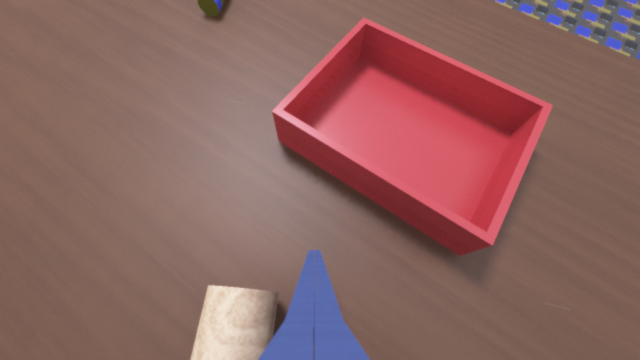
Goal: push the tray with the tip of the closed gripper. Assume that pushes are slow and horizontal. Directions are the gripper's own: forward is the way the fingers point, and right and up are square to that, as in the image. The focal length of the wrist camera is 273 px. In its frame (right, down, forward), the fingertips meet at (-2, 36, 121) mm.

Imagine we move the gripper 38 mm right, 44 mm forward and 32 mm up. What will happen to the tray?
It slides along with almost no turn.

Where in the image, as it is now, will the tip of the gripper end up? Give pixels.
(386, 153)

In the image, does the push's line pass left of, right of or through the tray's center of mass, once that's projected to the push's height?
Through it

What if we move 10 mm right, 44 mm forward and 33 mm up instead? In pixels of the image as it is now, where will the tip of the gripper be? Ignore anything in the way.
(333, 153)

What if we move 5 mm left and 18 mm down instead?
(302, 287)

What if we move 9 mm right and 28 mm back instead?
(340, 319)

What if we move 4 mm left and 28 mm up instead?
(303, 208)
